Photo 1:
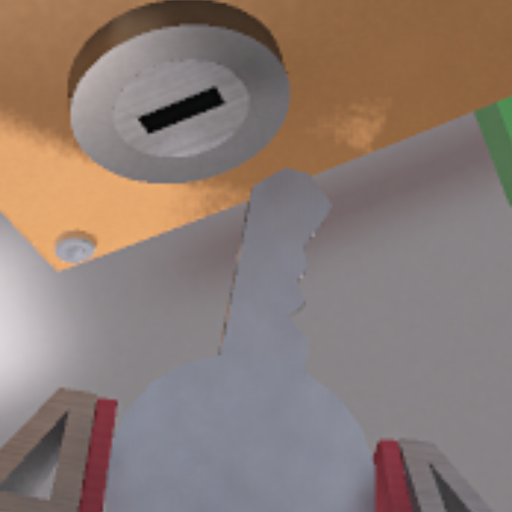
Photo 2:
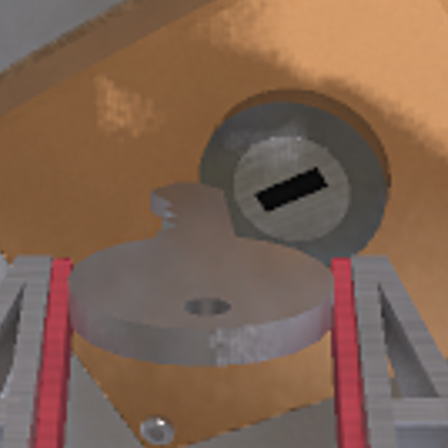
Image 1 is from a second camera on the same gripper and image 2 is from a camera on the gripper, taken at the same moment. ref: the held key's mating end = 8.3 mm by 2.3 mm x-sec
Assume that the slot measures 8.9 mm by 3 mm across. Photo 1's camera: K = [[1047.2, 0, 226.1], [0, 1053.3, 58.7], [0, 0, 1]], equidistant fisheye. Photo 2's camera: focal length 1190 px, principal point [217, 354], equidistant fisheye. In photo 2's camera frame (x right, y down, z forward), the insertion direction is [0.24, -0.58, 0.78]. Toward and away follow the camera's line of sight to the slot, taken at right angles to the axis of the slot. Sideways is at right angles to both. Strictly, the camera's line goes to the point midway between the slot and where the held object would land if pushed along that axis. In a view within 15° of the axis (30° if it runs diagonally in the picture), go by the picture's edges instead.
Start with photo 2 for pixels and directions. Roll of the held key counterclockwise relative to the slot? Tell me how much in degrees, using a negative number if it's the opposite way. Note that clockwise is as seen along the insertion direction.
-32
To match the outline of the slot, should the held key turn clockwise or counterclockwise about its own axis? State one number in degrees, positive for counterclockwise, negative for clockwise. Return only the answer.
+32
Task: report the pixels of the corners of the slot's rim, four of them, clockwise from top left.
[254, 193], [316, 166], [328, 186], [266, 212]
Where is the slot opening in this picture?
[291, 189]
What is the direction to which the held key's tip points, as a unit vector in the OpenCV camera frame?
[-0.07, -0.41, 0.91]
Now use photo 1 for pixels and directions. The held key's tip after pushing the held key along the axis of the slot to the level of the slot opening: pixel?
[280, 125]
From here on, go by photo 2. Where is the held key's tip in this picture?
[185, 192]
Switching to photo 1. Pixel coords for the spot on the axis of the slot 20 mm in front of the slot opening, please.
[210, 265]
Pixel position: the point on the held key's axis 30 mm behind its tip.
[246, 454]
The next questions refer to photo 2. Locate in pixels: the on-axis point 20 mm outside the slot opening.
[256, 276]
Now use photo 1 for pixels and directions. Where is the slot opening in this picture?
[181, 110]
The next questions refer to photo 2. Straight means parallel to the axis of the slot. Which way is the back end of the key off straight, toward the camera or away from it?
Toward the camera, by 18°.
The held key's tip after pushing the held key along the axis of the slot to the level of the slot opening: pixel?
[200, 164]
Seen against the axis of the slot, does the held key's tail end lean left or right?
right
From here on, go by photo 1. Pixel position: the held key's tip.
[294, 176]
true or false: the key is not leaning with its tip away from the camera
true
